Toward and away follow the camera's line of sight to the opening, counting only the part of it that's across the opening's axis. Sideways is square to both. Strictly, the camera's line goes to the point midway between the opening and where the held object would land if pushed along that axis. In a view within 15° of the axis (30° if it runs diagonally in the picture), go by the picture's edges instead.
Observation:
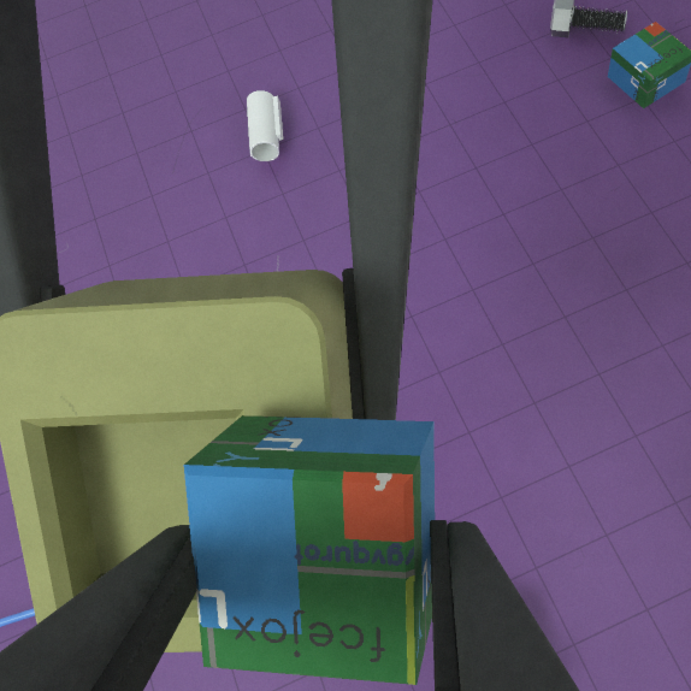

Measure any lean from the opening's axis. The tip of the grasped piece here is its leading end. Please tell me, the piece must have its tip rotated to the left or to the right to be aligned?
To the left.
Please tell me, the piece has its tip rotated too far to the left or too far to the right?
Too far to the right.
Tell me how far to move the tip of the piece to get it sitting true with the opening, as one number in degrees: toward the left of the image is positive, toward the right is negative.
5°
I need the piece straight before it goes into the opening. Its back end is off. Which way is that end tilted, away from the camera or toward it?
Away from the camera.
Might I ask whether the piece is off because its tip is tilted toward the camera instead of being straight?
Yes
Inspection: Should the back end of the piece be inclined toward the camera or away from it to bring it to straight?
The back end should be inclined 4° toward the camera.
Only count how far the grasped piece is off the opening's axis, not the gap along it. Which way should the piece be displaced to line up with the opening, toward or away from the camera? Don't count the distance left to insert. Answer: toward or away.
away
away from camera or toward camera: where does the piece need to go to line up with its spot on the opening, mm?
away from camera, 20 mm
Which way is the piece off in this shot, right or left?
It's off to the right.
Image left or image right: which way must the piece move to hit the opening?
Image left
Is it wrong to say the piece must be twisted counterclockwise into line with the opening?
No
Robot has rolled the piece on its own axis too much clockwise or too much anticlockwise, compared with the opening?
clockwise
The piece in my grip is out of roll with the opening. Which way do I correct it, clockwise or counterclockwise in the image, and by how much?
Counterclockwise, by 2°.
